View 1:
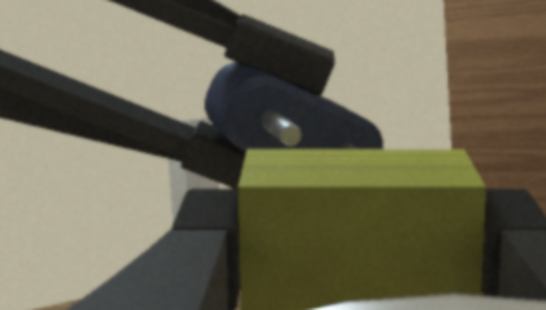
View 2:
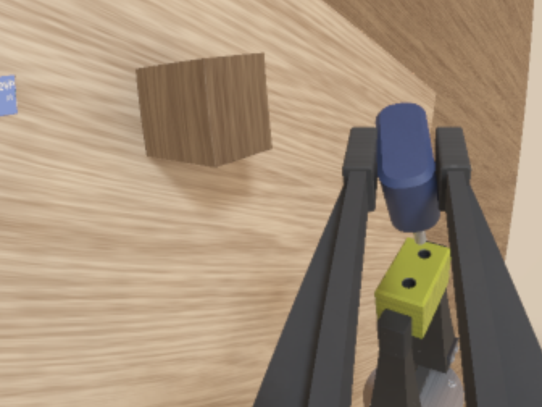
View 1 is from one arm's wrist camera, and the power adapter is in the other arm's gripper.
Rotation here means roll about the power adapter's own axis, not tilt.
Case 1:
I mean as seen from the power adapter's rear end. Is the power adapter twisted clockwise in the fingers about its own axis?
No
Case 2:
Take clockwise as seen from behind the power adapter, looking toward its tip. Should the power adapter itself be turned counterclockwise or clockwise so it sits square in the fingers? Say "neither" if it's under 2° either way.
Clockwise
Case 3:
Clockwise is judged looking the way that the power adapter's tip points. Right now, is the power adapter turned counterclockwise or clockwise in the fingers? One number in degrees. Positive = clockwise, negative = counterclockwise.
-4
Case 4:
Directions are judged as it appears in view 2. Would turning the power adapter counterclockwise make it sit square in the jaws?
No
